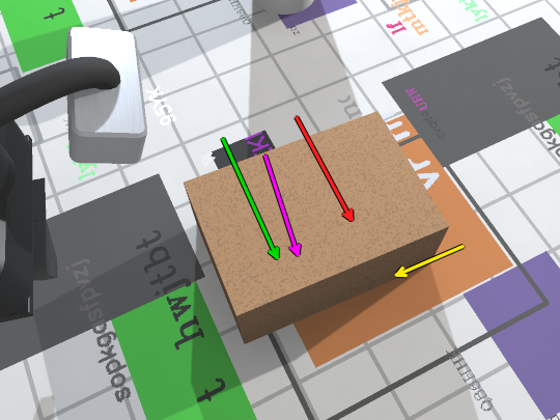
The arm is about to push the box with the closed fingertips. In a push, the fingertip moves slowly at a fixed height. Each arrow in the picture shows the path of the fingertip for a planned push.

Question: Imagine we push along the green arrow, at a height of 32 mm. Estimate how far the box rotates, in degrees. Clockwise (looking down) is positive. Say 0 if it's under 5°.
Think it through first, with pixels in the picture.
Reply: The push goes from (223, 139) to (276, 257).
In the picture, it goes mostly down.
The center of mass is at (312, 225).
The push's line passes left of the center of mass.
Pushing down, left of the center of mass, turns it counterclockwise.
Answer: -41
